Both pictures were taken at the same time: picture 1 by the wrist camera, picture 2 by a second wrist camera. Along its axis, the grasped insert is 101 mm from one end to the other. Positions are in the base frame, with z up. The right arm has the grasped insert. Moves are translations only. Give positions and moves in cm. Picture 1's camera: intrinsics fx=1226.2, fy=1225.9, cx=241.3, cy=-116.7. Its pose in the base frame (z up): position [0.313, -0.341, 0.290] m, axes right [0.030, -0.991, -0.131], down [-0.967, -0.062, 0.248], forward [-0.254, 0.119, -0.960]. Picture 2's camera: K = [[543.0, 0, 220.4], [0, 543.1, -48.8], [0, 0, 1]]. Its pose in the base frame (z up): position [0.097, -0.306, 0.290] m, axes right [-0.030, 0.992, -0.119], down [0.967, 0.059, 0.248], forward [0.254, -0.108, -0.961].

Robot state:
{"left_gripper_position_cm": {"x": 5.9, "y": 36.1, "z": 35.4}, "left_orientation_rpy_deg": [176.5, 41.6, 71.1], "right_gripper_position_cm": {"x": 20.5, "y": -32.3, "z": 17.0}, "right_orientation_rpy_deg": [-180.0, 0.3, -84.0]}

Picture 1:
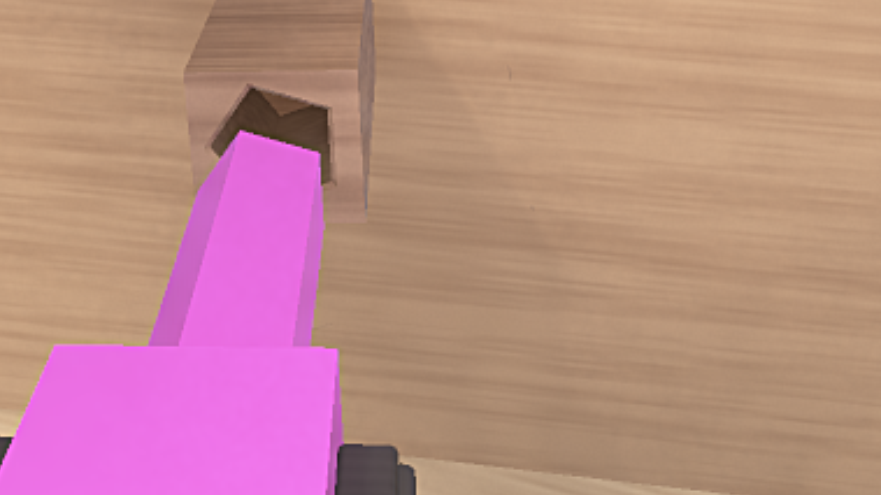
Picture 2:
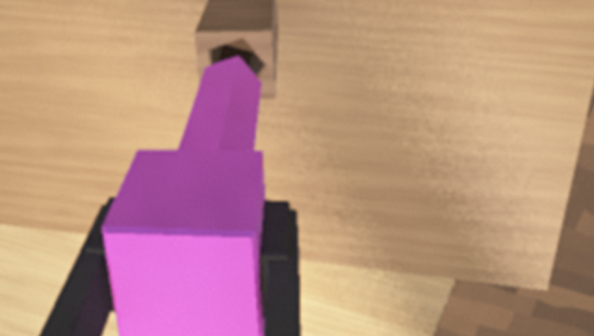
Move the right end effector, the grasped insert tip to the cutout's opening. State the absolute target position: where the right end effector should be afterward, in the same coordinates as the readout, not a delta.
{"x": 20.5, "y": -32.3, "z": 15.4}
